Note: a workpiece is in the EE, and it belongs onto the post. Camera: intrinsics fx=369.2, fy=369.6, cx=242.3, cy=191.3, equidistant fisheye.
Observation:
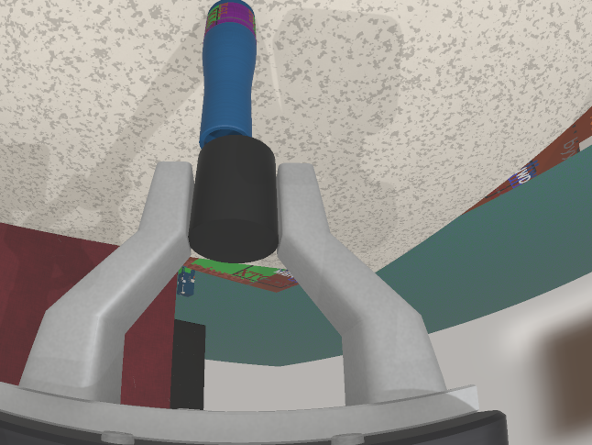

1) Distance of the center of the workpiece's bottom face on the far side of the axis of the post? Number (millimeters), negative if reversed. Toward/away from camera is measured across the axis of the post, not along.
-2.0

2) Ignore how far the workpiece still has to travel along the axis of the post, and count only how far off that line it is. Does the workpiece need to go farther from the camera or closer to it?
Farther from the camera, by 2.0 mm.

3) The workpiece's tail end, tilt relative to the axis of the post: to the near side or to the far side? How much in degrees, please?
3° to the near side

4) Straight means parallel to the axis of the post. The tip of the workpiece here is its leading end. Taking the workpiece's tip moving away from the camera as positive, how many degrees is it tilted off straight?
3°

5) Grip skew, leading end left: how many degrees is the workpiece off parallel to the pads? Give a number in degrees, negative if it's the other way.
-2

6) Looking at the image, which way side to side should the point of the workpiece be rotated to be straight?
Left

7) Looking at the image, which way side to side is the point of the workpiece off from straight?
Right
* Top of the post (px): [225, 144]
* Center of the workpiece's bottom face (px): [236, 161]
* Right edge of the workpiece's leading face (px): [275, 163]
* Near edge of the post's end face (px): [225, 125]
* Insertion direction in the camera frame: [0.00, -0.83, 0.56]
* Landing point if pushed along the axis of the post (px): [236, 139]
